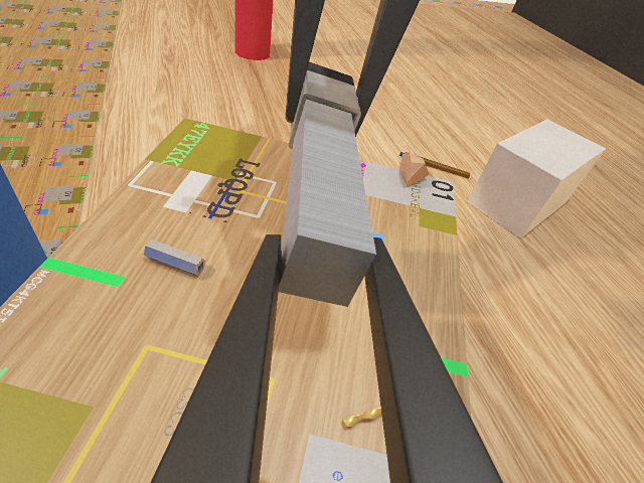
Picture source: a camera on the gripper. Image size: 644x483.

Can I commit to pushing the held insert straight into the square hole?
No. Move the held insert 0.11 cm to the right and 0.39 cm away from the viewer. Then slide it straight in.

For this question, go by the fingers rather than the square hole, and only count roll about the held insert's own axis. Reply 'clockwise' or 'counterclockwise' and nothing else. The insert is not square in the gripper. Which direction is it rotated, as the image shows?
clockwise

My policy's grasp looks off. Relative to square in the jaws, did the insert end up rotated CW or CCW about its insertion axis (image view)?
CW

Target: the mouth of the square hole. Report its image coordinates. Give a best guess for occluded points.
(323, 130)

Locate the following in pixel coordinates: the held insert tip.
(321, 128)

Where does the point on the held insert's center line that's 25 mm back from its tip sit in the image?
(322, 152)

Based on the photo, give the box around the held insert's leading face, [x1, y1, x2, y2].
[293, 99, 351, 154]

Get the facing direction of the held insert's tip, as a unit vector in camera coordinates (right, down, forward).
[-0.01, -0.63, 0.78]

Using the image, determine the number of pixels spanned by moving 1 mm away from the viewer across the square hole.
1.9

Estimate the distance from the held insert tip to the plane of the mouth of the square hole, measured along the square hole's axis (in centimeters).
0.67

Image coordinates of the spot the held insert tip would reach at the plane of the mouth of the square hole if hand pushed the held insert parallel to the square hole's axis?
(321, 122)
